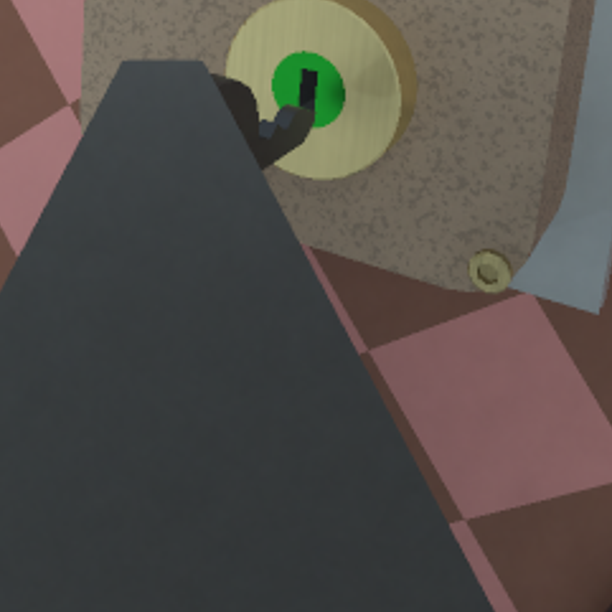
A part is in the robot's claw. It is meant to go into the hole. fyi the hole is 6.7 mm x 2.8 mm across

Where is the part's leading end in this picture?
[307, 115]
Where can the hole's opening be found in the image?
[308, 90]
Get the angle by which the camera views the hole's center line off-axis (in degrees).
28.6°
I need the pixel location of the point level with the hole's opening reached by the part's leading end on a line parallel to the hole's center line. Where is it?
[322, 104]
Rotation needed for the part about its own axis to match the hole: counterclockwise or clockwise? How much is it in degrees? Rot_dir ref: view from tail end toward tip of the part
Counterclockwise, 2.1°
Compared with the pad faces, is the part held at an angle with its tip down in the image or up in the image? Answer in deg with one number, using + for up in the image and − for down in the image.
-10.9
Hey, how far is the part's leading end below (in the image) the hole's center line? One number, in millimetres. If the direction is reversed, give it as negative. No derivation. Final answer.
2.0
